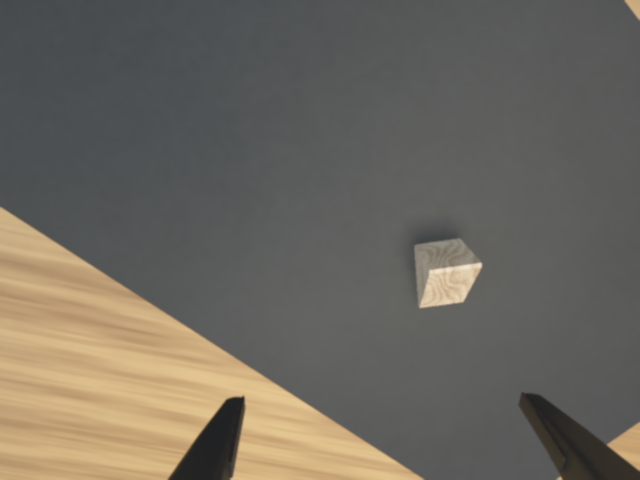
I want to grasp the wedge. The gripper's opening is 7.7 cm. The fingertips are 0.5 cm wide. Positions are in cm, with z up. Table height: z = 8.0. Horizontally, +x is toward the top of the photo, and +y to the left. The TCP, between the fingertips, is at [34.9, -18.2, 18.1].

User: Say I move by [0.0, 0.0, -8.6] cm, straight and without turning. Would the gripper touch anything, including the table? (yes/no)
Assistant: yes

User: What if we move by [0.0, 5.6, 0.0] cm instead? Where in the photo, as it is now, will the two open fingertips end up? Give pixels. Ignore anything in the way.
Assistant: [41, 405] and [322, 402]
